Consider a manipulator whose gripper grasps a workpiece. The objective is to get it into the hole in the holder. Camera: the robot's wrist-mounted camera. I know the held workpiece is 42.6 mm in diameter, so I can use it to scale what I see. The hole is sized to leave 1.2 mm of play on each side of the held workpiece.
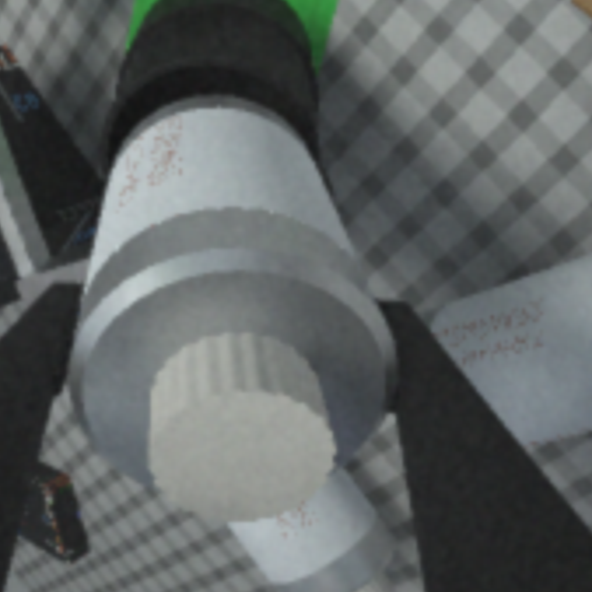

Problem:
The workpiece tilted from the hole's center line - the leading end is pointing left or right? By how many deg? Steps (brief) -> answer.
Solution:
Leading end at [213, 191]
50 mm back along its center line: [226, 318]
If it were straight, that would be at [197, 349]
The difference has a component of 25.2 px right
At about 6.68 px/mm, that's 25.2 / 6.68 = 3.8 mm
Its tail end leans asin(3.8 / 50) = 4° that way, so its leading end points left
So: left, 4 deg
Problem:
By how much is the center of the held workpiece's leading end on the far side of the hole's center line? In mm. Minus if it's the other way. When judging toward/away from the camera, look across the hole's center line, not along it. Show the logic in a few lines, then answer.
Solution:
Leading end at [213, 191], hole at [209, 161]
Gap along the axis ≈ 11.2 mm
Pushed straight in, it lands at [216, 166]
Its miss has a component of 4.3 px away from the camera
Scale that way ≈ 4.02 px/mm
Offset = 4.3 / 4.02 = 1.1 mm
So: 1.1
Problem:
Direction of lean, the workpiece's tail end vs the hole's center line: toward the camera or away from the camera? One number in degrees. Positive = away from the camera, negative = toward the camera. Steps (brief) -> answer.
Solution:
Leading end at [213, 191]
50 mm back along its center line: [226, 318]
If it were straight, that would be at [197, 349]
The difference has a component of 32.0 px toward the camera
At about 4.96 px/mm, that's 32.0 / 4.96 = 6.5 mm
Its tail end leans asin(6.5 / 50) = 7° that way, so its leading end points away from the camera
So: -7
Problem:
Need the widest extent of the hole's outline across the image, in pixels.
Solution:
205 px
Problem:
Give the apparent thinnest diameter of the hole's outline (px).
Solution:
180 px
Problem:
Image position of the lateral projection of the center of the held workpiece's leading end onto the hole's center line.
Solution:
[206, 186]
